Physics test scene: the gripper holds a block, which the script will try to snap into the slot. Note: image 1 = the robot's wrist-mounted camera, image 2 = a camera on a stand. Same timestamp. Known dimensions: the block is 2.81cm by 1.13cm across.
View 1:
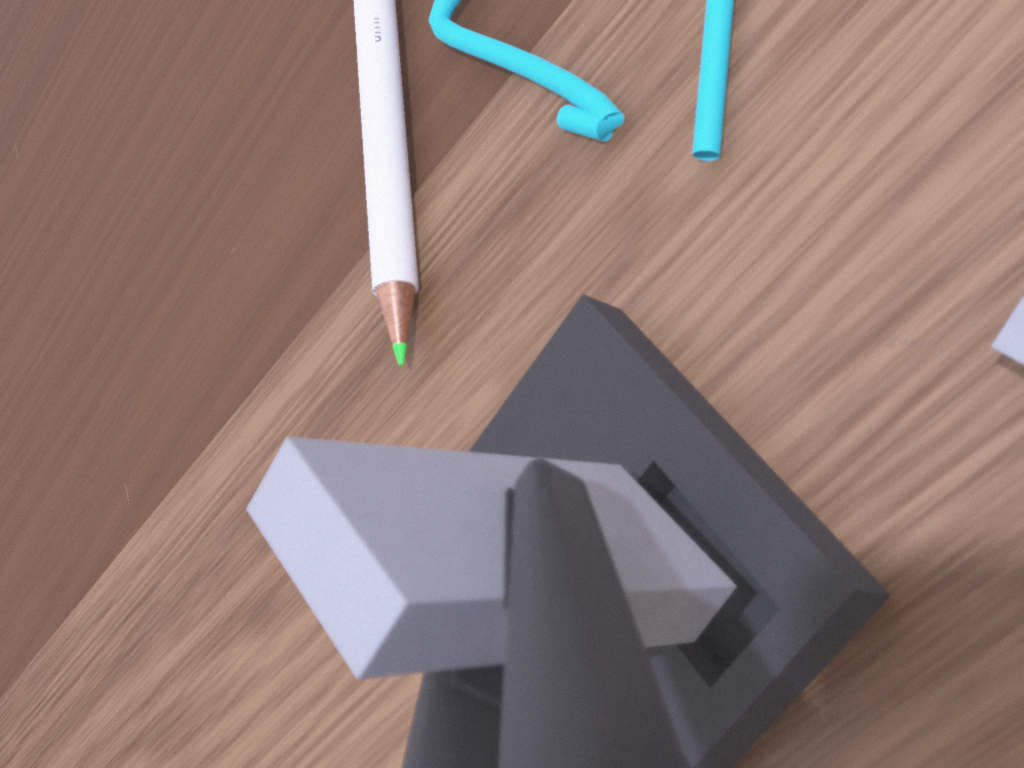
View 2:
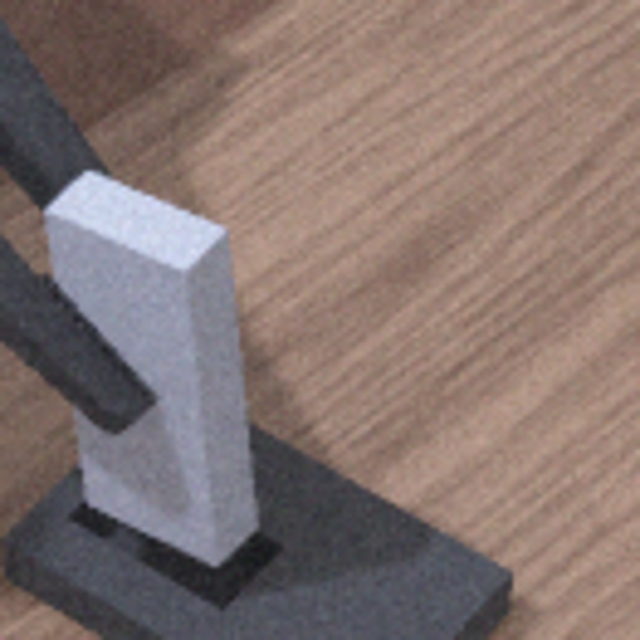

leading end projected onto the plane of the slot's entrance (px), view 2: (173,543)
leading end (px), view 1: (656,550)
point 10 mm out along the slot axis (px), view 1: (642,563)
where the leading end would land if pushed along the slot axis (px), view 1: (683,555)
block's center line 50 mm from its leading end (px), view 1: (428,551)
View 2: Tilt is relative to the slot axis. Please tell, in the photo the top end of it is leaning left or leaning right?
left
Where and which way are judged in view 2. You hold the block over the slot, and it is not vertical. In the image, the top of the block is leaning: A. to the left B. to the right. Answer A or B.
A
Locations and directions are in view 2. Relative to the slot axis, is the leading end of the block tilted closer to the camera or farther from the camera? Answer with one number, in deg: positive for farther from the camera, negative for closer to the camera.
-6
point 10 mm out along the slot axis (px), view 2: (173,496)
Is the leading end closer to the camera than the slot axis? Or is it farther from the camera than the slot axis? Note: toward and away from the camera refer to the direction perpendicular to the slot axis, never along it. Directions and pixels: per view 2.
closer
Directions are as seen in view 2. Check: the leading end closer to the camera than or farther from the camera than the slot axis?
closer
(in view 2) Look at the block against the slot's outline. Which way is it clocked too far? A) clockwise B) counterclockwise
B
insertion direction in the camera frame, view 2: [0.05, 0.60, 0.80]
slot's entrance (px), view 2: (175,532)
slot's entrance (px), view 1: (680,569)
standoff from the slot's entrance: 7.4 mm
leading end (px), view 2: (172,516)
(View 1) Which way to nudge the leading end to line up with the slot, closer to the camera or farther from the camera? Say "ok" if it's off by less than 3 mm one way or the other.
ok
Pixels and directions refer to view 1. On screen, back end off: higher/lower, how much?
Lower, 6°
